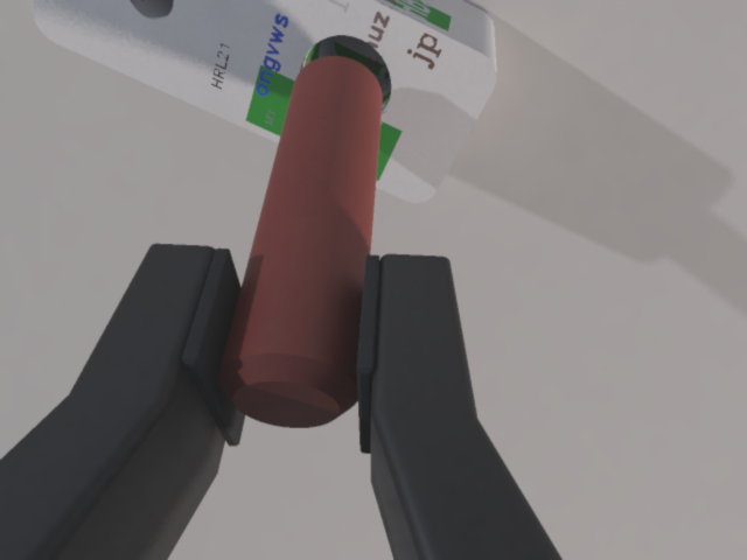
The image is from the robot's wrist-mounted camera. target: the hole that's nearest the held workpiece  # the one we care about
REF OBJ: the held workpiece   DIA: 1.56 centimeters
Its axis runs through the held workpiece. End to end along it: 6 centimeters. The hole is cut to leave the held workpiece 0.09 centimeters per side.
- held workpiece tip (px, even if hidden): [338, 91]
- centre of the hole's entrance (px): [344, 85]
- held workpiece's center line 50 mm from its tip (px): [299, 330]
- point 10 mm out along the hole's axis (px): [333, 104]
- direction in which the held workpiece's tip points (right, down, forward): [0.06, -0.78, 0.62]
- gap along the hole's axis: 5.2 mm
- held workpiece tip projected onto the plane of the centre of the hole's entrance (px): [344, 82]
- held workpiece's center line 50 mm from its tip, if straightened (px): [238, 250]
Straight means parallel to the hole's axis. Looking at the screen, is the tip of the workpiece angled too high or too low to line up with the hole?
Too high
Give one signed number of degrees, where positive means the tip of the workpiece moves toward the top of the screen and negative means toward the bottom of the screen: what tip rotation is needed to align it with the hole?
-14
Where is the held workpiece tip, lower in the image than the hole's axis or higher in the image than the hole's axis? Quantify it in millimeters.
higher, 0.5 mm
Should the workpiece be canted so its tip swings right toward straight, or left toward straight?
Right
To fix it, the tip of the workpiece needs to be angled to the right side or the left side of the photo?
It needs to be angled to the right side.
